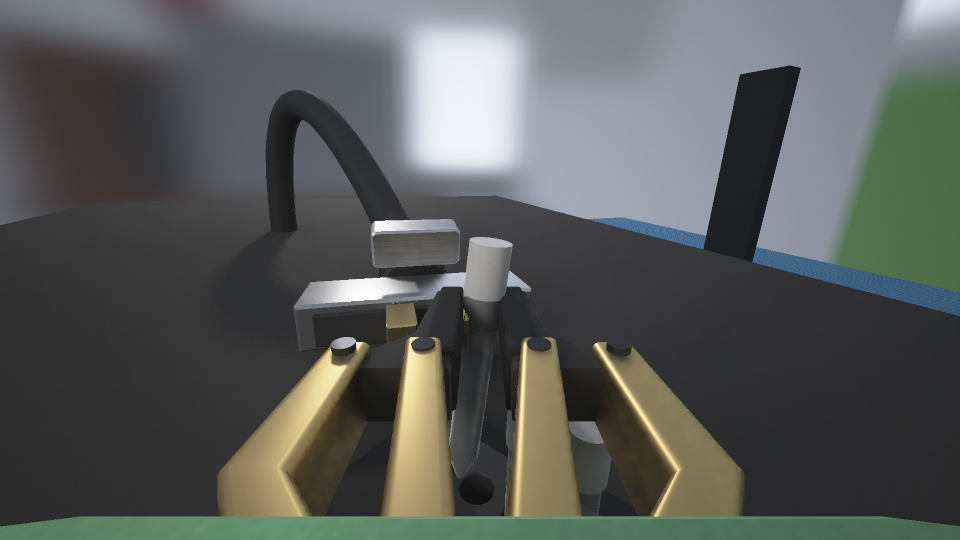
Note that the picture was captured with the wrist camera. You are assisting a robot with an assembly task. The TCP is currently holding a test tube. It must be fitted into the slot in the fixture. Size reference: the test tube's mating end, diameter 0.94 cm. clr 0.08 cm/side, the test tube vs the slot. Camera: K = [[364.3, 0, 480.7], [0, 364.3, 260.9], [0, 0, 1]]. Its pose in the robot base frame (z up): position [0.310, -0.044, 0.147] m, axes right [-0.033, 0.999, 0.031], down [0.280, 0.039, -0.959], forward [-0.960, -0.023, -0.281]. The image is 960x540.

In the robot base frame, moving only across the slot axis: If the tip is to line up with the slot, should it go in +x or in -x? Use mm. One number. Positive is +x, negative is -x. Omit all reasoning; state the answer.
-0.7

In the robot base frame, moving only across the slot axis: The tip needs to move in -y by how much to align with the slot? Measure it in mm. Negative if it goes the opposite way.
-5.4

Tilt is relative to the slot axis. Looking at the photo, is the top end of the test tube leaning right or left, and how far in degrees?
Right, 5.3°

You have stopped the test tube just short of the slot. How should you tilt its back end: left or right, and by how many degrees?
Left, 5.3°

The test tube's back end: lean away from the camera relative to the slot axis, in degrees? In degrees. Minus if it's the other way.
1.1

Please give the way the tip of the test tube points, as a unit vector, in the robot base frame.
[0.02, -0.09, -1.00]

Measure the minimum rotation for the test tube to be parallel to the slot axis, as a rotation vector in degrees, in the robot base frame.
[5, 1, 0]

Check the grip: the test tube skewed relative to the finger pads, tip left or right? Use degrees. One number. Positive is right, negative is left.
-7.0
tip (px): (460, 475)
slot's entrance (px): (476, 487)
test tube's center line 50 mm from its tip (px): (479, 330)
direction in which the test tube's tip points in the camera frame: [-0.12, 0.96, 0.26]

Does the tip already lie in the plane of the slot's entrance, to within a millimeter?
no
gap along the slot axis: 5.4 mm
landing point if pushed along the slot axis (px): (459, 488)
